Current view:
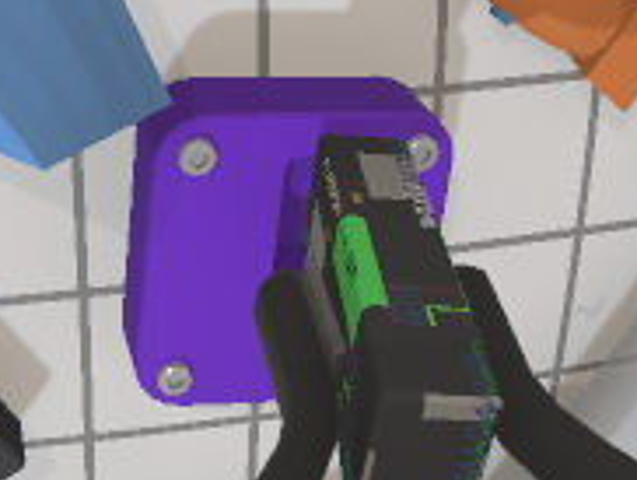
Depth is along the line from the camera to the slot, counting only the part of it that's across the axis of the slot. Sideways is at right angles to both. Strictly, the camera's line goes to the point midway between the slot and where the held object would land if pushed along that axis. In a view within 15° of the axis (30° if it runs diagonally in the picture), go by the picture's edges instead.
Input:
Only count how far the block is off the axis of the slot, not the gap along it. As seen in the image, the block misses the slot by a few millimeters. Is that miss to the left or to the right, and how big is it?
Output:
To the right, 4.9 mm
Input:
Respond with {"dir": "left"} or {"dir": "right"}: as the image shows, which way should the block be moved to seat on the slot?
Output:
{"dir": "left"}
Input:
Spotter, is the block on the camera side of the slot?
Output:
Yes
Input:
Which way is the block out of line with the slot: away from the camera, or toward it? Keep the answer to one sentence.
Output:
It is out of line toward the camera.
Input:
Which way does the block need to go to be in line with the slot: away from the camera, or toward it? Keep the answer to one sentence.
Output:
It needs to go away from the camera.
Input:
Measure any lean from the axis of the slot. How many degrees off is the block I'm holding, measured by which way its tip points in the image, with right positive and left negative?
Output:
9°
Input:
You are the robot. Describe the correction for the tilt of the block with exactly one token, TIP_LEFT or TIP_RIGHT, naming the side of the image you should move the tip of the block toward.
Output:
TIP_LEFT
